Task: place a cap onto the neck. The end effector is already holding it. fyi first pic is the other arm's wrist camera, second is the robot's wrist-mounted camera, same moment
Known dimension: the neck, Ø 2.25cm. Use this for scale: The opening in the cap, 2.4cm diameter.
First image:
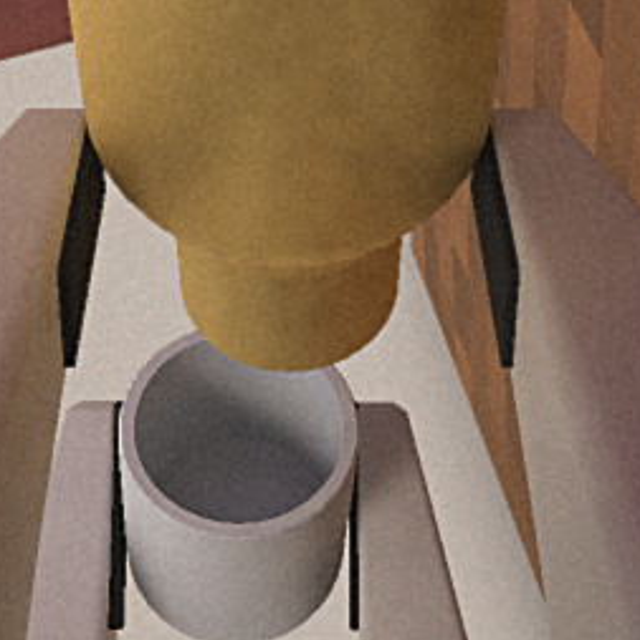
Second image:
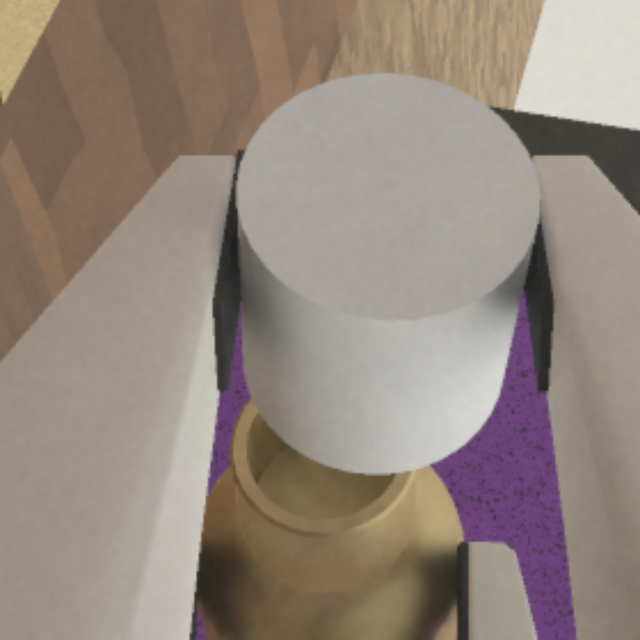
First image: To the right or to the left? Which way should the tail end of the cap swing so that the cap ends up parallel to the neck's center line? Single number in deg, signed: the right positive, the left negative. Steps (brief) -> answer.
Leading end at (239, 425)
20 mm back along its center line: (236, 505)
If it were straight, that would be at (243, 506)
The difference has a component of 6.5 px to the left
At about 8.19 px/mm, that's 6.5 / 8.19 = 0.8 mm
Its tail end leans asin(0.8 / 20) = 2° that way, so its leading end points to the right
Answer: 2
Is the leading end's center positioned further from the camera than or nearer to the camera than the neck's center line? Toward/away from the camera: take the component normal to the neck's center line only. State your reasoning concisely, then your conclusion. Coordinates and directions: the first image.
The first image: leading end at (239, 425), neck at (289, 279)
The second image: leading end at (373, 354), neck at (324, 445)
Let g be the gap along the axis, d the offset away from the first image's camera, and s the offset to the right in the first image
s ≈ -5.9 mm
In the first image it looks 16.4 mm out along the axis: 0.56 g - 0.83 d - 0.02 s = 16.4
In the second image it looks 9.1 mm out along the axis: 0.44 g + 0.89 d + 0.1 s = 9.1
Solving: g = 26.1 mm, d = -2.0 mm
Answer: nearer
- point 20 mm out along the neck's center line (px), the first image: (290, 379)
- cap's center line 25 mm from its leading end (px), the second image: (386, 217)
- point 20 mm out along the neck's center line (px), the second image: (320, 362)
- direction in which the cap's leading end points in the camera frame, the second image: [-0.05, 0.64, 0.77]
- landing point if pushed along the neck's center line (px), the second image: (372, 465)
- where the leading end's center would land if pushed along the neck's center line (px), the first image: (232, 299)
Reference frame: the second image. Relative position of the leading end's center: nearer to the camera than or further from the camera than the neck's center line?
nearer
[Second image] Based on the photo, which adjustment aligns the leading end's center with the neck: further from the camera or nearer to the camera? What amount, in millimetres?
further, 2.6 mm
